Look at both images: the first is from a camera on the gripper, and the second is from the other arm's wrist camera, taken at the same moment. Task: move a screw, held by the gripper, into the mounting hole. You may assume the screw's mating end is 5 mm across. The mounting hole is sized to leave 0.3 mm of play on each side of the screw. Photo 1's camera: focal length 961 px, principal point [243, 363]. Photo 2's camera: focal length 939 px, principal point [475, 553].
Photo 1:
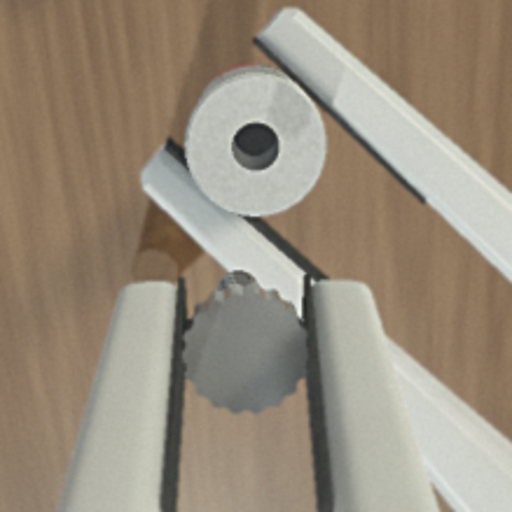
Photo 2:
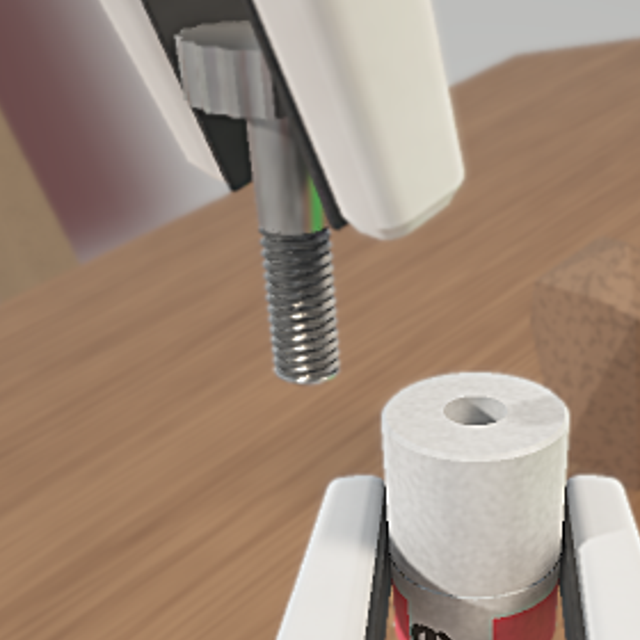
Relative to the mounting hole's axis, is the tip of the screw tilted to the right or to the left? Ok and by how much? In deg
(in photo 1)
left, 2.1 deg
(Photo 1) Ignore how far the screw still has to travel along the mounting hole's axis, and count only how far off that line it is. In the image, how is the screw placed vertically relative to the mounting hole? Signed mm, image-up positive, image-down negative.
-15 mm
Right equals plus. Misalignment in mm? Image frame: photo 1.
-2 mm
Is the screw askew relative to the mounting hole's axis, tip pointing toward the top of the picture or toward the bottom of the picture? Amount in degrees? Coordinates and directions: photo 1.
down, 0.1 deg
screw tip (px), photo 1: [238, 290]
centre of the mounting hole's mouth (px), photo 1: [255, 146]
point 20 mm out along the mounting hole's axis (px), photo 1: [258, 173]
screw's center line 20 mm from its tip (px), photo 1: [245, 346]
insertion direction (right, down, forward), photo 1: [0.00, -0.34, 0.94]
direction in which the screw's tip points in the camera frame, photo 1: [-0.04, -0.34, 0.94]
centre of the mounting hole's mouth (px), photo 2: [475, 410]
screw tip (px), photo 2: [307, 371]
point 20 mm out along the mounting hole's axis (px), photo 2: [475, 169]
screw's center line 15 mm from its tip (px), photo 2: [288, 161]
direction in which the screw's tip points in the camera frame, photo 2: [-0.03, 0.80, 0.60]
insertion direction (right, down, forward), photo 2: [0.00, 0.81, 0.58]
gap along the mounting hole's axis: 8 mm
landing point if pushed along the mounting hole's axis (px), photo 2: [317, 460]
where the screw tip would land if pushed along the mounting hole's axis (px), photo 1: [238, 273]
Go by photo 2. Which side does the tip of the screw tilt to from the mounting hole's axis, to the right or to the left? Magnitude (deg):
left, 1.3 deg
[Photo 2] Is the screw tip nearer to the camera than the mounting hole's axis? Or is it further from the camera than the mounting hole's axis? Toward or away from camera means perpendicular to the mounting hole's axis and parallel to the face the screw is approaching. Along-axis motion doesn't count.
nearer
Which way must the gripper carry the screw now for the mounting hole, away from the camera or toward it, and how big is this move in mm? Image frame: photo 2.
Away from the camera, 7 mm.
